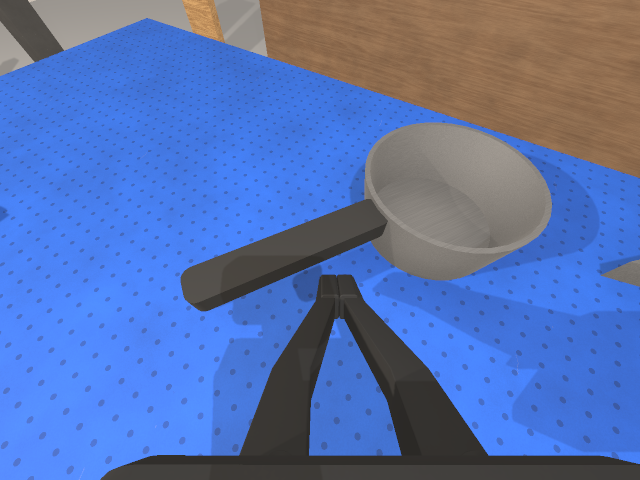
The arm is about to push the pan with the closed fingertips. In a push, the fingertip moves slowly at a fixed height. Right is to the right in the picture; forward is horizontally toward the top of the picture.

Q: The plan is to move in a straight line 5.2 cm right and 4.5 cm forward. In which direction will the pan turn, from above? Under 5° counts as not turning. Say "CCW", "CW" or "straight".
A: straight
